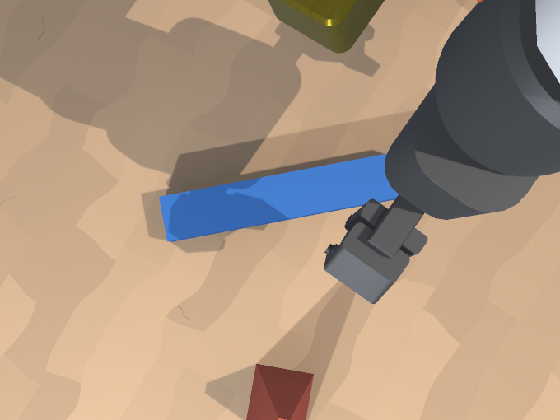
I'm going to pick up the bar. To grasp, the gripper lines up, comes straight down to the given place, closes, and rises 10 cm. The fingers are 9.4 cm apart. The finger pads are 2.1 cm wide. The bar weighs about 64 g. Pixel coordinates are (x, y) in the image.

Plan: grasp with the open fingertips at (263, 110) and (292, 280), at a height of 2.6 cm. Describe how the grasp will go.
The fingers miss it, and close on air.
